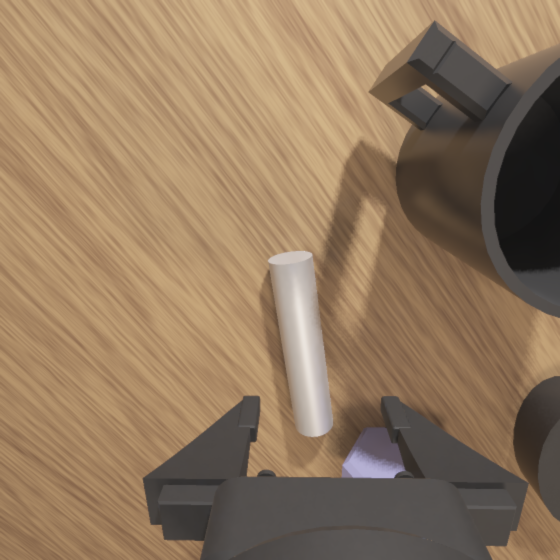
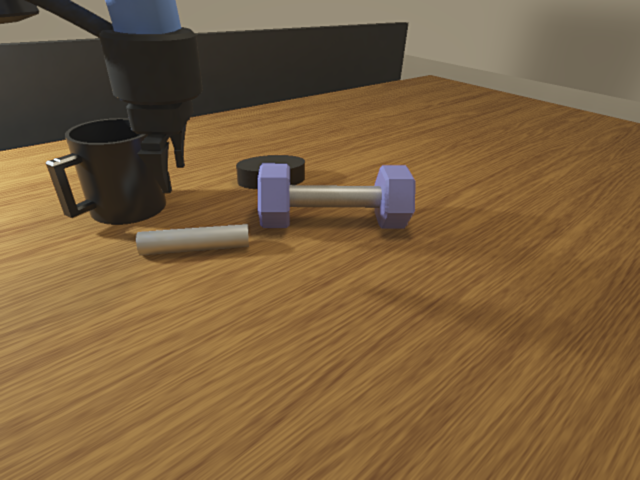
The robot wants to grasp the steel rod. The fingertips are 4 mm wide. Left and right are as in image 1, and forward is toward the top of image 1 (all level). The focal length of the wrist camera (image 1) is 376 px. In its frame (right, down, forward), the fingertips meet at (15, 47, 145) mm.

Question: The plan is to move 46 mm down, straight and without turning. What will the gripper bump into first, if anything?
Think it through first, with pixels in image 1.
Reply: Path of the gripper's tip: (320, 402) to (313, 344)
Height above the table: 75 mm to 29 mm
Nothing is in the way.
Answer: Nothing

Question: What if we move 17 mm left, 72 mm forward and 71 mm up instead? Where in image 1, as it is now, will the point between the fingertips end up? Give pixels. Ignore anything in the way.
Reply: (257, 295)

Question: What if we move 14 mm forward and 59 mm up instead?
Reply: (340, 516)

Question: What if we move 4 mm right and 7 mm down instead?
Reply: (328, 392)

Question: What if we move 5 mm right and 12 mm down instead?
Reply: (329, 385)
